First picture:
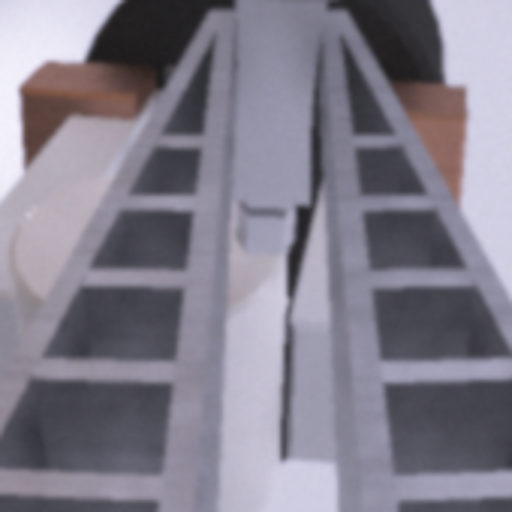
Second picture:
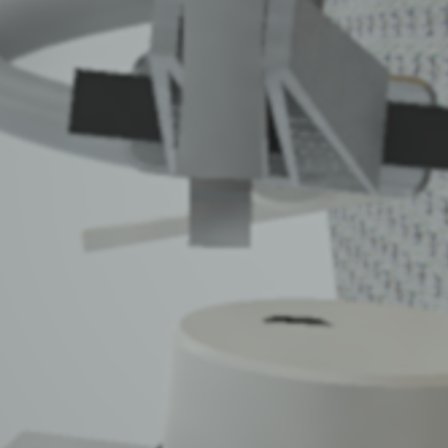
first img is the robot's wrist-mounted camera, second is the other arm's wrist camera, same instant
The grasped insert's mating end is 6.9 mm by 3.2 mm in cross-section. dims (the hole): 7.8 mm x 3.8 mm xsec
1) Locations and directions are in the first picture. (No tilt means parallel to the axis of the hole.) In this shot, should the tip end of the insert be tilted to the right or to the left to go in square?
It should be tilted to the right.
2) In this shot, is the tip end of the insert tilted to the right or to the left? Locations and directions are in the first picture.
It's tilted to the left.
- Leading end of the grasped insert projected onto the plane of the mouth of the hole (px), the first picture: (263, 291)
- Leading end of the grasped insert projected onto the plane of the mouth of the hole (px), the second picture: (216, 302)
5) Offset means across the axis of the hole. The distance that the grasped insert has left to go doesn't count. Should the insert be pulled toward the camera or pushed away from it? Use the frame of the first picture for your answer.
pushed
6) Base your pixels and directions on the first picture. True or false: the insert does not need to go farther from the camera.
False
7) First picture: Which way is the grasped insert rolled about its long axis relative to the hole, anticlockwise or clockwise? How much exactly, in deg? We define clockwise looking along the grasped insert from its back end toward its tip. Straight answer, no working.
0°
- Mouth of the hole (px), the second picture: (297, 320)
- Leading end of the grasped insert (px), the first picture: (263, 248)
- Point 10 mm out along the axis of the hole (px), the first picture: (188, 189)
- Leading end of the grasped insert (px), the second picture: (221, 245)
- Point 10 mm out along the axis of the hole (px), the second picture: (304, 225)
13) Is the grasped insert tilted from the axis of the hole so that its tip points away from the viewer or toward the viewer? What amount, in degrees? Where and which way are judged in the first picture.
Toward, 5°
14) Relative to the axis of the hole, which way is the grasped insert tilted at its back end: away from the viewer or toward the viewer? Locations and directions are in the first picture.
Away
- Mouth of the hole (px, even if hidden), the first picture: (190, 255)
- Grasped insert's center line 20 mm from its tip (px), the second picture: (225, 66)
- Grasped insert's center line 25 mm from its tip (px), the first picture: (276, 51)
